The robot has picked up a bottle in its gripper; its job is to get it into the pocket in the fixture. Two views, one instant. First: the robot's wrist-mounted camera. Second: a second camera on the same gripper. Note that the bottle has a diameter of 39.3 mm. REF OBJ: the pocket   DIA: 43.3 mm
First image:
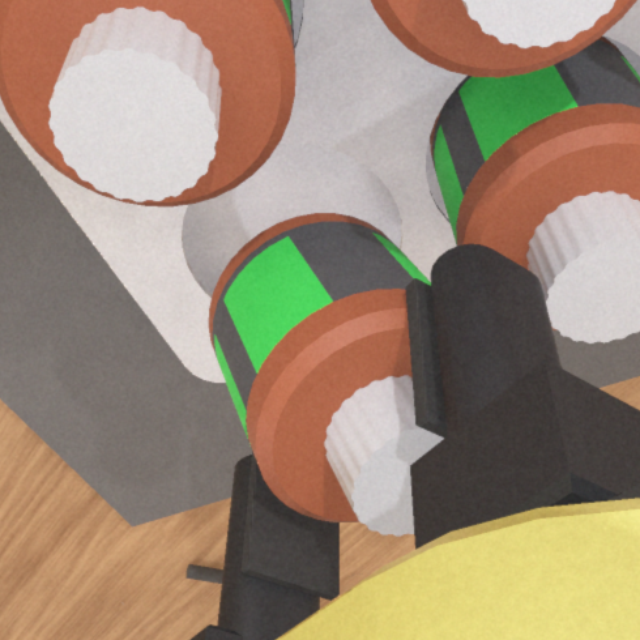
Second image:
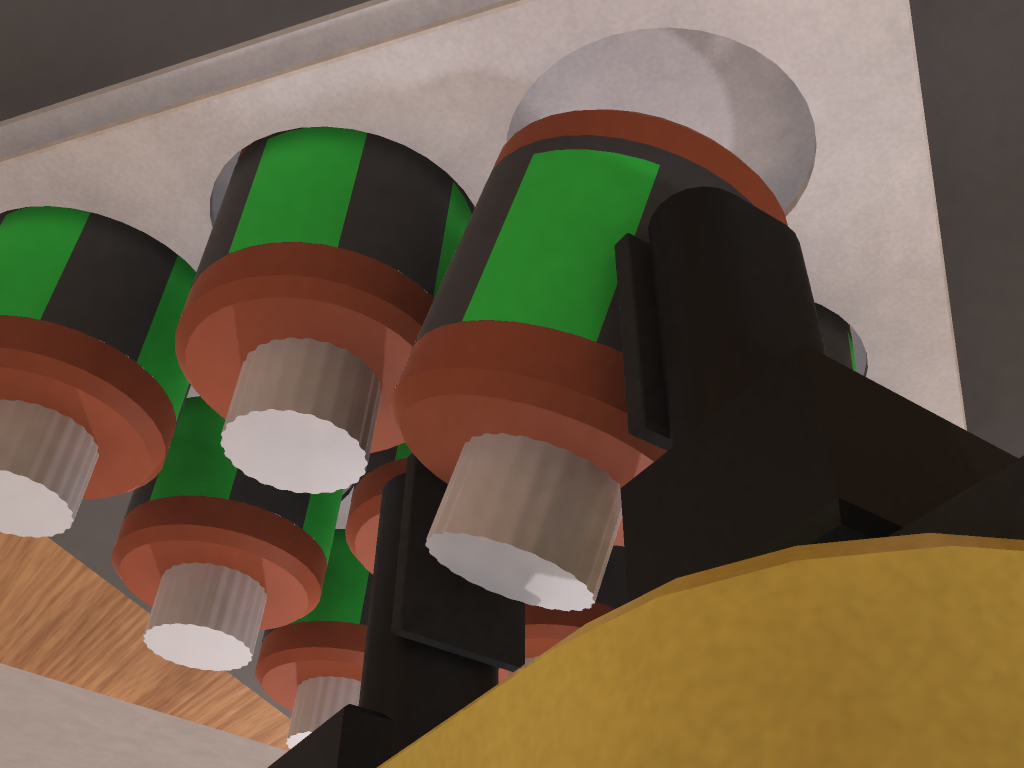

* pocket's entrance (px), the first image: [293, 244]
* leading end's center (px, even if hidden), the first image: [309, 308]
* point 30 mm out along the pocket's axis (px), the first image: [297, 347]
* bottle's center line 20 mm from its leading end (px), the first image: [344, 363]
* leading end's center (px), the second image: [641, 207]
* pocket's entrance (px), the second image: [657, 161]
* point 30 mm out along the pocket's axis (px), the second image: [658, 320]
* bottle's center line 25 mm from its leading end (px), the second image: [583, 368]
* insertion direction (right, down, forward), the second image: [0.08, -0.78, 0.62]
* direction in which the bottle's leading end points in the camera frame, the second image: [0.33, -0.84, 0.43]
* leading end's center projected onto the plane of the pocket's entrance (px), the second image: [642, 135]
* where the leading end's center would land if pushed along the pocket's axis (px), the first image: [306, 261]
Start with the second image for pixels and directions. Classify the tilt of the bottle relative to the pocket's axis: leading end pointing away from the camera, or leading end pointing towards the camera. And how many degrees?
9.6° towards
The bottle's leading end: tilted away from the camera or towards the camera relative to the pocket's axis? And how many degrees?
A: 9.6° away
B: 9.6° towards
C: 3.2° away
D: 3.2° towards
B
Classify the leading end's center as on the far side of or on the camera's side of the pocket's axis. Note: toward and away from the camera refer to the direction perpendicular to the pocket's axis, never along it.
camera's side
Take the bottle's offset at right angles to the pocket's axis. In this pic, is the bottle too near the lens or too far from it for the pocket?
Too near
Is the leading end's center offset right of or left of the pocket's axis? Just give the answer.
left
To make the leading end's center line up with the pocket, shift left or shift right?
right
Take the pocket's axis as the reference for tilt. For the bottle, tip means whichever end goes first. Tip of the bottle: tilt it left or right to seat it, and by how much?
Left by 15.6°
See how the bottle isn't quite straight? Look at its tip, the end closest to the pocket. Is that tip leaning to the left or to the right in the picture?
Right
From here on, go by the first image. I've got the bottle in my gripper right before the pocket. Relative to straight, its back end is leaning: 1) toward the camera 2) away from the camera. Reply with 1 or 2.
1
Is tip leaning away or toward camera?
away
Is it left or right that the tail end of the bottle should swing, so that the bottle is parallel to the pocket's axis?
left
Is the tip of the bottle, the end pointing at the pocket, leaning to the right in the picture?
No
